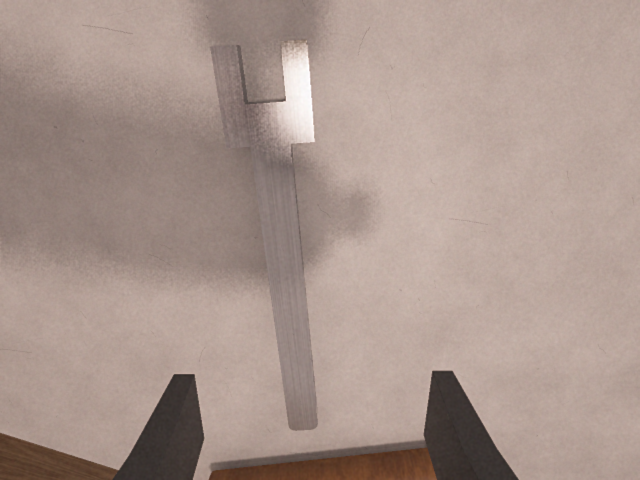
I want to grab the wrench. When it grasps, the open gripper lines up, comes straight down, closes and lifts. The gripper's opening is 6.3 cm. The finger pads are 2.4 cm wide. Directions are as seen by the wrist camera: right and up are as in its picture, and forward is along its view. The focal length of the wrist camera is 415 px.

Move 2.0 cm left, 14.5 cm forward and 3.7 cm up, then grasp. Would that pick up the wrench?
Yes
